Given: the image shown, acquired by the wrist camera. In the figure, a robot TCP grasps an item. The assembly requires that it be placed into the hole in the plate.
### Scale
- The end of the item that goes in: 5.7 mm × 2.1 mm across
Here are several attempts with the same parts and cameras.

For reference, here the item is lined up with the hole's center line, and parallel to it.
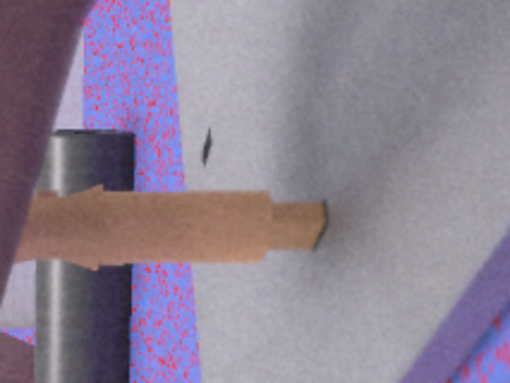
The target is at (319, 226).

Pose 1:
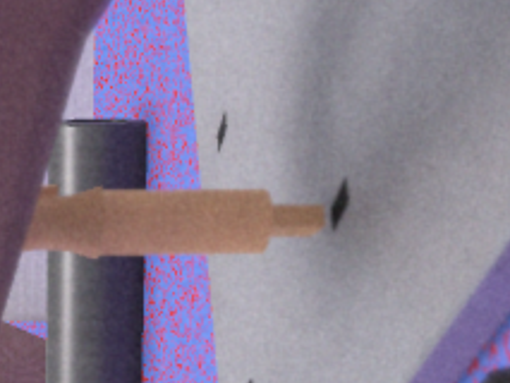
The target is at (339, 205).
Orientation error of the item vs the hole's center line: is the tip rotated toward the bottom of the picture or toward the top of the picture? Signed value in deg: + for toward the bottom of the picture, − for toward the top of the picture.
0.0
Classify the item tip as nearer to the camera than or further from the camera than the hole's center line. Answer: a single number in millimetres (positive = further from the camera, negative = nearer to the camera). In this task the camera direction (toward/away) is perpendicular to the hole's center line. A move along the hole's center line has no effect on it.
+2.7
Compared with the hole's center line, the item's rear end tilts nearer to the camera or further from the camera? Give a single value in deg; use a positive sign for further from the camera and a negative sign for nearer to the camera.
+0.3
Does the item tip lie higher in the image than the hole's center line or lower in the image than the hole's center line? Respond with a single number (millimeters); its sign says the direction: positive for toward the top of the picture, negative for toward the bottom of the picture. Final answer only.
-1.5
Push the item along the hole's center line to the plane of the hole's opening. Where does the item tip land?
(331, 220)
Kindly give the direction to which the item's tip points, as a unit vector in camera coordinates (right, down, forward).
[1.00, -0.01, -0.03]

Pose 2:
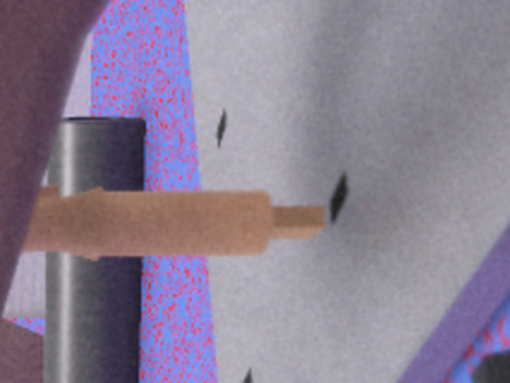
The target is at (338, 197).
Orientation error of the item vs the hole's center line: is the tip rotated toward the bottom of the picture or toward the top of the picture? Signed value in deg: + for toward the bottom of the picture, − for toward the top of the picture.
0.0
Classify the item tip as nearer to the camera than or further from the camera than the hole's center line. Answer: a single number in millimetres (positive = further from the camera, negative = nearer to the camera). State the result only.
-1.3
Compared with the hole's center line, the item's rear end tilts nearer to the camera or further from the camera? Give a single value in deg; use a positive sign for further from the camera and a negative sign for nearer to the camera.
0.0
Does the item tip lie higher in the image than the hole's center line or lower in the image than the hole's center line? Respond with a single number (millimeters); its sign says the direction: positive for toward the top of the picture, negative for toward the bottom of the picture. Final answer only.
-2.4
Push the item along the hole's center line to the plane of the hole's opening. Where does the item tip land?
(341, 222)
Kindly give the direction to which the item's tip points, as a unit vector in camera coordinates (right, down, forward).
[1.00, -0.01, -0.02]

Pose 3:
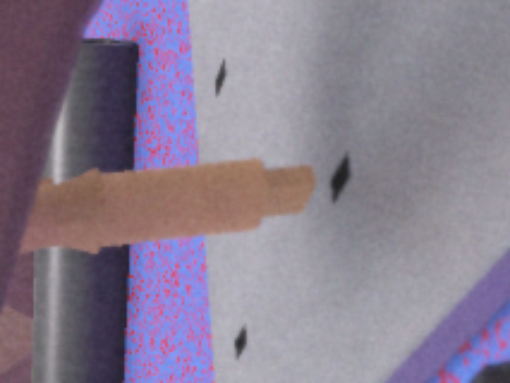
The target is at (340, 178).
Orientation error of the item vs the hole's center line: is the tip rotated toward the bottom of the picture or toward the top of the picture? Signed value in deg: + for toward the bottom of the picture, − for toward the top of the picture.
-5.8
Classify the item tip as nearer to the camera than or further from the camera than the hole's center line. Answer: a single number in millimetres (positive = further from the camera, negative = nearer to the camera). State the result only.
-0.7
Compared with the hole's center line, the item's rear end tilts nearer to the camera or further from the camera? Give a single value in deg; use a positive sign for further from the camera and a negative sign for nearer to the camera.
-4.1
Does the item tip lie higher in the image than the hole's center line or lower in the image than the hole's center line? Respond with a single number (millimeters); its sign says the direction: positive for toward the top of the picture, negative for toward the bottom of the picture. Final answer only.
-1.0
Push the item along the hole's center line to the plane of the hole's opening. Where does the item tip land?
(341, 189)
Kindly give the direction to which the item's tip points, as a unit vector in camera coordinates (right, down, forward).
[0.99, -0.11, 0.06]

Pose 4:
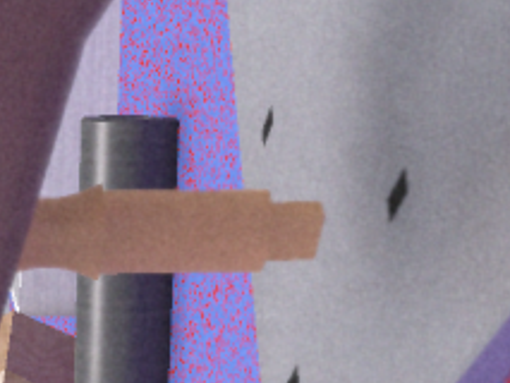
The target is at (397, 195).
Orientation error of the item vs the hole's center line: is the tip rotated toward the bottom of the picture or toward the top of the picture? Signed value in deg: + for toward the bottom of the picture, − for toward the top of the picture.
-0.6
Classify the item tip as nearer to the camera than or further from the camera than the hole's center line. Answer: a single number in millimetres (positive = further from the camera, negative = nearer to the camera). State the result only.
-2.6
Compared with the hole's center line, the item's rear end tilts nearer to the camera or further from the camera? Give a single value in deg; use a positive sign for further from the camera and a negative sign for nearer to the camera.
-0.3
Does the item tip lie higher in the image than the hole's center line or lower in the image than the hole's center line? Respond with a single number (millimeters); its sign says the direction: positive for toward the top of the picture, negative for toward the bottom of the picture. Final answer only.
-3.4
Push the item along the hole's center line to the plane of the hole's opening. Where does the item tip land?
(404, 231)
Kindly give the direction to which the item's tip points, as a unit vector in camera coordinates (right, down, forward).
[1.00, -0.01, -0.01]

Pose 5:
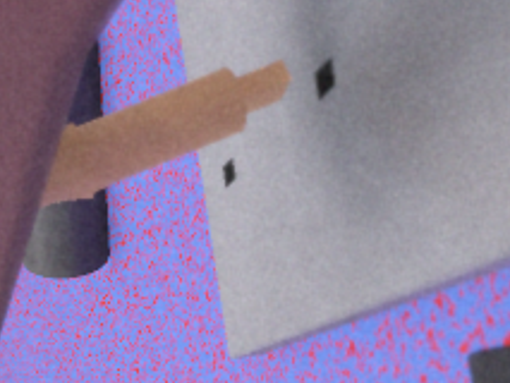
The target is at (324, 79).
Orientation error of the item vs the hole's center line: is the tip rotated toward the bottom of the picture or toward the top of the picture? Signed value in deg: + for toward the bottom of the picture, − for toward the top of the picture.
-13.8
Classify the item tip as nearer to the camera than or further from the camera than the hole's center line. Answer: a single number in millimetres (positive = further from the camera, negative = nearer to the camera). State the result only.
-1.5
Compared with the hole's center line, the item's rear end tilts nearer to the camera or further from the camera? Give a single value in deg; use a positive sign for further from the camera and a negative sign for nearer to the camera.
-3.4
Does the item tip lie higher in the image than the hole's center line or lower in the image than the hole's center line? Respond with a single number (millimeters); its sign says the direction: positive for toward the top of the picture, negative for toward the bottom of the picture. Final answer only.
+0.5
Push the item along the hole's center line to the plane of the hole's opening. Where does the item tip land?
(328, 73)
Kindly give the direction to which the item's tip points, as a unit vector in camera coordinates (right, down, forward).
[0.93, -0.38, 0.01]

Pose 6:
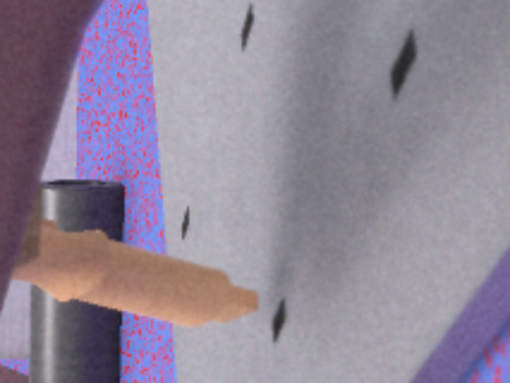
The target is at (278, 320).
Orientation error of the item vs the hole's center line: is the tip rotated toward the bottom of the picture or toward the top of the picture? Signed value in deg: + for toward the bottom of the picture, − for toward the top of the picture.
+11.8
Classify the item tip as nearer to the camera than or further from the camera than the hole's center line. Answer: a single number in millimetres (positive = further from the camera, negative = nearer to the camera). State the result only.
+1.1
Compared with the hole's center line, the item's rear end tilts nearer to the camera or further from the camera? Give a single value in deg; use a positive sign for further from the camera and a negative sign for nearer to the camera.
-27.0
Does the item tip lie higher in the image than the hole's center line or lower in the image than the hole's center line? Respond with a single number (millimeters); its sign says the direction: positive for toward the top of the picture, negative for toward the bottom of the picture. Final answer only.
+1.4
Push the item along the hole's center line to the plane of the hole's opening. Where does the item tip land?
(276, 307)
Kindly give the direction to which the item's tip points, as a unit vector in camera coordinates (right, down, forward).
[0.88, 0.18, 0.44]

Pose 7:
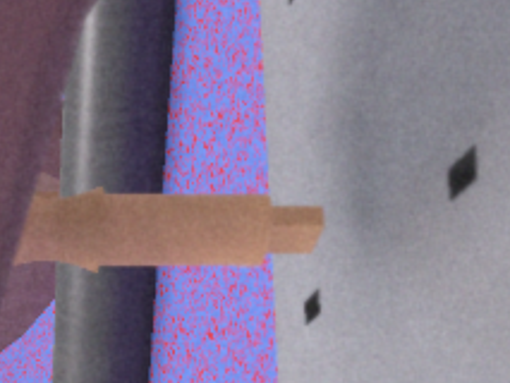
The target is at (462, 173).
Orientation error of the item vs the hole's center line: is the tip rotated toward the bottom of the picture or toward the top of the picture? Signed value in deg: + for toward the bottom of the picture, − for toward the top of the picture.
+0.4
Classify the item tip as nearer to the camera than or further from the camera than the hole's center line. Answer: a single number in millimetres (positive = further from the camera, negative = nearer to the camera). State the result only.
+24.4
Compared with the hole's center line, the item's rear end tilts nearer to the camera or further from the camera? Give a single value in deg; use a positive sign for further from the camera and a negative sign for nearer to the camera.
+0.3
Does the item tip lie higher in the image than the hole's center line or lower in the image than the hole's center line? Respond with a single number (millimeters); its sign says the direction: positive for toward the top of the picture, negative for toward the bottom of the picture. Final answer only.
-4.9
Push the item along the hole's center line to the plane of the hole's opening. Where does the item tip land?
(369, 230)
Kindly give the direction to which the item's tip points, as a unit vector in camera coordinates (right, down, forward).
[1.00, 0.00, -0.01]
